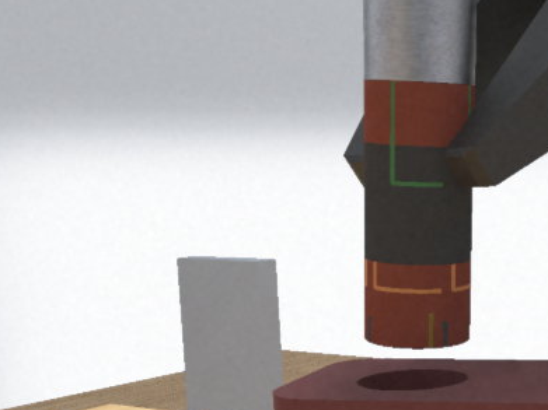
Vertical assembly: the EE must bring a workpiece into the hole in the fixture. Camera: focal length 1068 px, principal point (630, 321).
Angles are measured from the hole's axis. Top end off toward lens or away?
toward
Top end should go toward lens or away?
away
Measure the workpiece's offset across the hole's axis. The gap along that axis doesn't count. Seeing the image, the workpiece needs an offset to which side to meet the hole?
The left
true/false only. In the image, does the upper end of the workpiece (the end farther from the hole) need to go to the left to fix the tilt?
true
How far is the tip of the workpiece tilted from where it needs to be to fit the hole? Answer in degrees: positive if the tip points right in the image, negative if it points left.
-3°
